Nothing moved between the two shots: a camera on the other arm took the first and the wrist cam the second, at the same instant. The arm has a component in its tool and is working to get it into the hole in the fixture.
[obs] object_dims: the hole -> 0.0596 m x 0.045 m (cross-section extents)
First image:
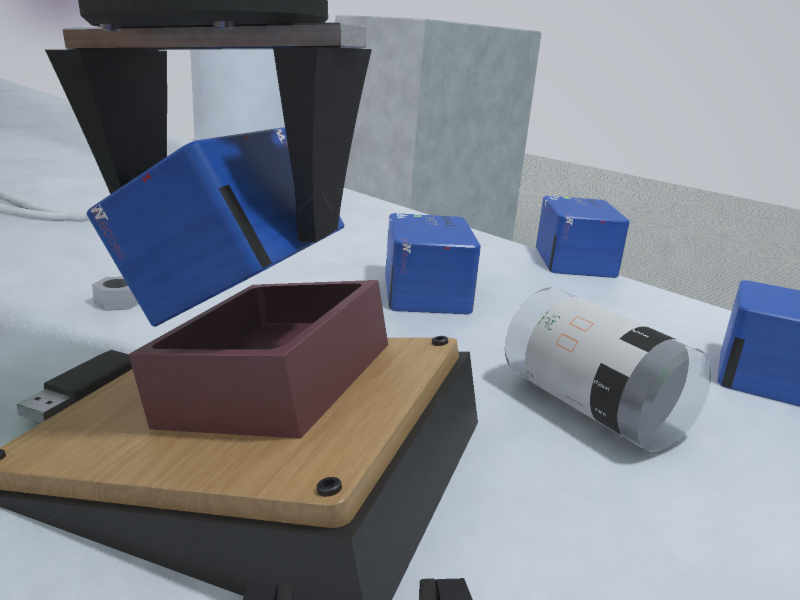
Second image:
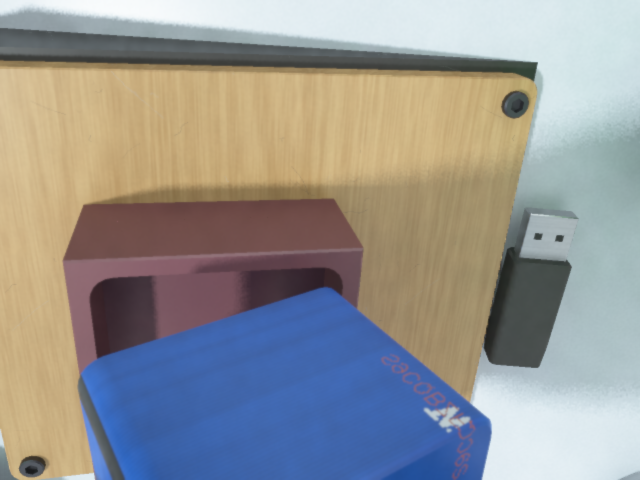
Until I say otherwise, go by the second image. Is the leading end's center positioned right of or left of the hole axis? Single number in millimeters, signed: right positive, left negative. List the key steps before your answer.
Leading end at (227, 453), hole at (223, 403)
Gap along the axis ≈ 13.1 mm
Pushed straight in, it lands at (223, 403)
Its miss has a component of 0.2 px left
Scale that way ≈ 5.13 px/mm
Offset = 0.2 / 5.13 = 0.0 mm
=> 0.0
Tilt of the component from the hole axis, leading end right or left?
left
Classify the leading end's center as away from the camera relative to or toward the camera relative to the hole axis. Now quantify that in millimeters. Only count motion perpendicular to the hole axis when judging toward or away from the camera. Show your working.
The second image: leading end at (227, 453), hole at (223, 403)
The first image: leading end at (256, 273), hole at (264, 313)
Let g be the gap along the axis, d the offset away from the second image's camera, and s the offset to the right in the second image
s ≈ 0.0 mm
In the second image it looks 8.7 mm out along the axis: 0.66 g + 0.75 d = 8.7
In the first image it looks 12.6 mm out along the axis: 0.96 g + 0.24 d + 0.14 s = 12.6
Solving: g = 13.1 mm, d = 0.1 mm
=> 0.1 mm away
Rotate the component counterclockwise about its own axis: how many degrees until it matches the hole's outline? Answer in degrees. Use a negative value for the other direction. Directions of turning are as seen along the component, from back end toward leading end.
-2
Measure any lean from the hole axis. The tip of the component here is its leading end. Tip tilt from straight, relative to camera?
2° toward the camera.
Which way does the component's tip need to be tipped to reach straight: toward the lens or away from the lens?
Away from the lens, by 2°.
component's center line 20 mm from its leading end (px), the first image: (225, 216)
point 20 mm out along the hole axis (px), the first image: (252, 252)
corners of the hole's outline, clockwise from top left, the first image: (145, 349), (254, 286), (365, 282), (279, 349)
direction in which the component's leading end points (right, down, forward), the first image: [0.46, 0.88, 0.14]
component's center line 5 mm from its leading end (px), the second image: (240, 472)
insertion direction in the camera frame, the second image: [-0.21, -0.44, 0.88]
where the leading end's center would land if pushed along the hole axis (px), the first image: (265, 313)
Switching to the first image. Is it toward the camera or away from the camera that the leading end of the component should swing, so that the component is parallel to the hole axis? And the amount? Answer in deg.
12° away
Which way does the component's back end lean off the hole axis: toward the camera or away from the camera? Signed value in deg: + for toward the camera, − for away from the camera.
-12
